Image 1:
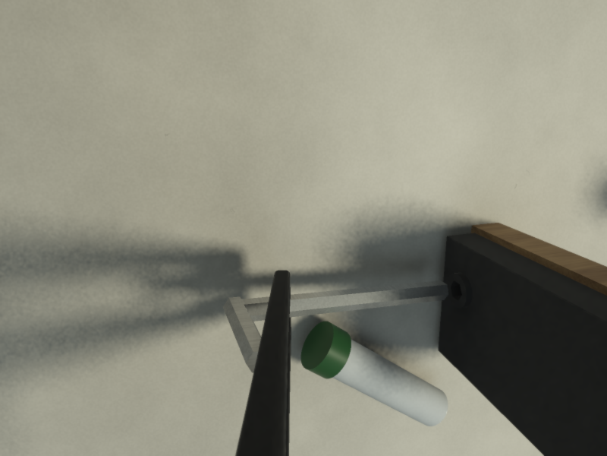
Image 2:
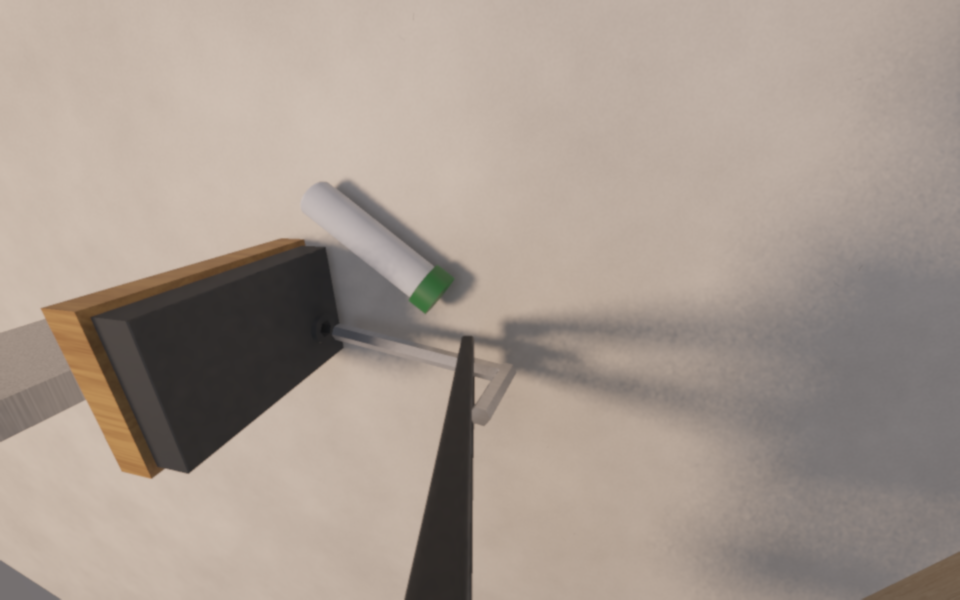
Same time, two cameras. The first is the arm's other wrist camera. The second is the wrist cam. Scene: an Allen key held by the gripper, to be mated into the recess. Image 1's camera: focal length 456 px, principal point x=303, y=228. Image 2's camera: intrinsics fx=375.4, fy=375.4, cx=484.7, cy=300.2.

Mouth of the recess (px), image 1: x=456, y=290
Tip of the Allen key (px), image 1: x=443, y=290
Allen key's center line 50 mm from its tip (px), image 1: x=305, y=304
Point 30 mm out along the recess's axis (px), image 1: x=374, y=302
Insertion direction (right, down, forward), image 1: [0.97, -0.09, 0.24]
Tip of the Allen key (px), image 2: x=336, y=331
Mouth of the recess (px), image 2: x=325, y=328
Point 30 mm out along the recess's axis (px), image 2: x=393, y=335
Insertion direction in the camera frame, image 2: [-0.97, -0.08, 0.24]
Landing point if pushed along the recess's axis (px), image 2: x=326, y=330
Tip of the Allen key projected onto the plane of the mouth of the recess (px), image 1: x=455, y=288
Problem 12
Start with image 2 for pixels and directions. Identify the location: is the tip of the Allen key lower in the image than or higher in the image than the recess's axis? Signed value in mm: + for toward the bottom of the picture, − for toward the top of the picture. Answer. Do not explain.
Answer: 1
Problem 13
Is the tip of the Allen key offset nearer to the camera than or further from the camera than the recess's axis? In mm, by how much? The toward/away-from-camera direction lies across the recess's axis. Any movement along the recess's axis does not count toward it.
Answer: Further, 1 mm
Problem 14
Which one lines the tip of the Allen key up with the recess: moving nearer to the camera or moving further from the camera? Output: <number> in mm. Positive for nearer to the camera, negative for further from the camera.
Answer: 1
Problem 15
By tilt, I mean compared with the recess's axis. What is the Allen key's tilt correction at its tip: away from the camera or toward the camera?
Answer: The tip needs 3° toward the camera.
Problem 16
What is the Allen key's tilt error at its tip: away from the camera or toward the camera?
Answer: The tip is off by 3° away from the camera.
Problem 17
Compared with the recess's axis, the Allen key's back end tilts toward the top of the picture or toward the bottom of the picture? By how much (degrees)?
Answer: Down, 7°
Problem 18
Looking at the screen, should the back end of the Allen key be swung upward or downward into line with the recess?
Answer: upward
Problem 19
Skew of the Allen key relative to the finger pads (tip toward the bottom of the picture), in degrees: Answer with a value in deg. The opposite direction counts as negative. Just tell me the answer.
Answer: -5
